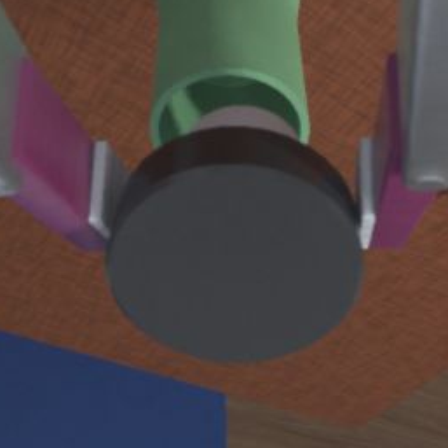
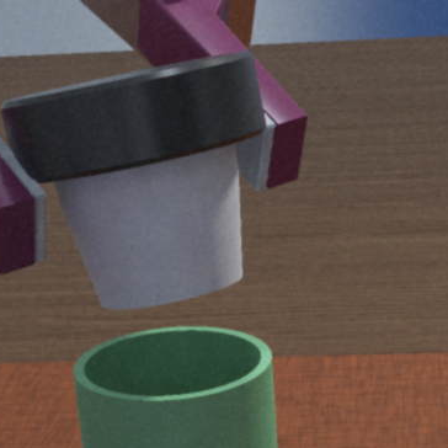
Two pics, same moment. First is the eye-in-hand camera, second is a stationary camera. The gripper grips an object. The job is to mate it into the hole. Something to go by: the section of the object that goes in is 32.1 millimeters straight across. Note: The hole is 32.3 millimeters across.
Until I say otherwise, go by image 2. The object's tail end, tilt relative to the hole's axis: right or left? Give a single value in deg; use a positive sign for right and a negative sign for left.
-7
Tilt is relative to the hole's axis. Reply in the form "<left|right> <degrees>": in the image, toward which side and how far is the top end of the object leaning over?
left 7
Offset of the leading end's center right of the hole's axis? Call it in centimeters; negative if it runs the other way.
0.10
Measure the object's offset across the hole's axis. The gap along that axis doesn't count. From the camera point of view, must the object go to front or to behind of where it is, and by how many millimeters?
To front, 3.9 mm
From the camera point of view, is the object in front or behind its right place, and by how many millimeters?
Behind, 3.9 mm
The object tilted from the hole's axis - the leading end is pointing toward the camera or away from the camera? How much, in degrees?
Toward, 9°
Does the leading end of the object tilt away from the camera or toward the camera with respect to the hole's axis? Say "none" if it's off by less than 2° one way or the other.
Toward
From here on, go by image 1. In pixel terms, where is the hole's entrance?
(230, 133)
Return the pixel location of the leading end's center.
(242, 159)
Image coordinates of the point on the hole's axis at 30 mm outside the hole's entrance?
(232, 232)
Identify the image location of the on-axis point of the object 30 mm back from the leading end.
(237, 247)
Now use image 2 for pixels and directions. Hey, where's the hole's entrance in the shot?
(172, 361)
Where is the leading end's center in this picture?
(172, 290)
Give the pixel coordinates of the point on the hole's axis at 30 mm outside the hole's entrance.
(158, 200)
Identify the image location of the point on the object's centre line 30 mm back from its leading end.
(135, 124)
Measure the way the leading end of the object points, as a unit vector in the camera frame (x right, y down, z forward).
[0.20, 0.94, 0.27]
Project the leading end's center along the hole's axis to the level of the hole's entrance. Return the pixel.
(177, 353)
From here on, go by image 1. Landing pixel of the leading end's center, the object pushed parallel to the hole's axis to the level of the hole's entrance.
(241, 122)
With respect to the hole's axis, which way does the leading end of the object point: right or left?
Right
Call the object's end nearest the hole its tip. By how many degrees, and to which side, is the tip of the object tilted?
3° to the right
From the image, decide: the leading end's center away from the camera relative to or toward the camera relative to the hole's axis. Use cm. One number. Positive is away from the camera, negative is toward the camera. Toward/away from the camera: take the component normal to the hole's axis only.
-0.32
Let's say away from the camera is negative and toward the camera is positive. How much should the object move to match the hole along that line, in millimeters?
-3.2 mm
